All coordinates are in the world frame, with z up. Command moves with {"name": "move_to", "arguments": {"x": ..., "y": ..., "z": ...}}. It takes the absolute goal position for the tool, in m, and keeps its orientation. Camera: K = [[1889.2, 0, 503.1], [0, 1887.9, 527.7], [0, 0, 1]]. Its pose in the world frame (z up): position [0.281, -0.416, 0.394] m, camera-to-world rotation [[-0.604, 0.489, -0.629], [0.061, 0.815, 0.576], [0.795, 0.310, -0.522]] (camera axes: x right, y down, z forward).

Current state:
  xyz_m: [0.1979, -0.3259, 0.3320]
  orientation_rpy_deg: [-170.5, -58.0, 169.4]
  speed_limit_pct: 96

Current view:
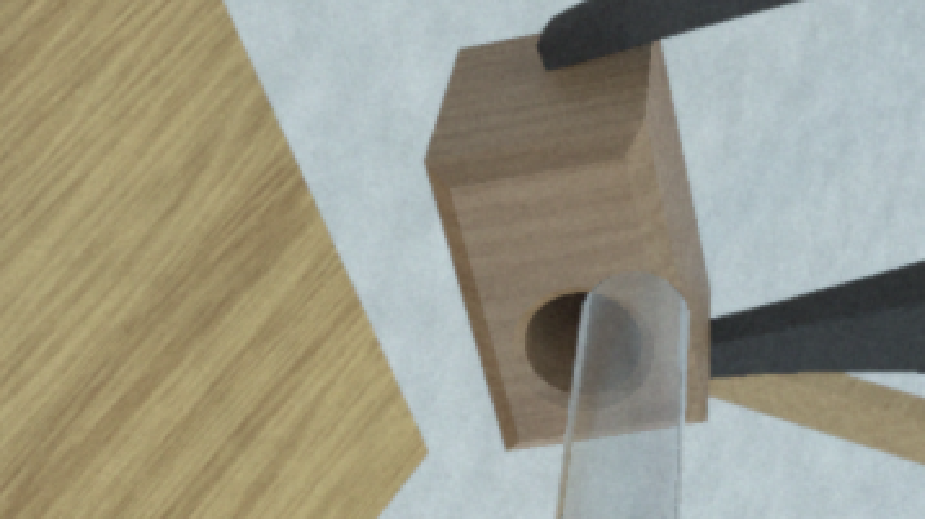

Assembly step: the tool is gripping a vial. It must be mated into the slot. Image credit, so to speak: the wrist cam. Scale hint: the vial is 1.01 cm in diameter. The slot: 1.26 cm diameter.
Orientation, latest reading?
[-170.5, -58.0, 169.4]

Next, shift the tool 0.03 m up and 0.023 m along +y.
{"name": "move_to", "arguments": {"x": 0.1979, "y": -0.3029, "z": 0.3620}}

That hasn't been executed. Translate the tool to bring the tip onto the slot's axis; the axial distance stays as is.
{"name": "move_to", "arguments": {"x": 0.2013, "y": -0.3125, "z": 0.3264}}
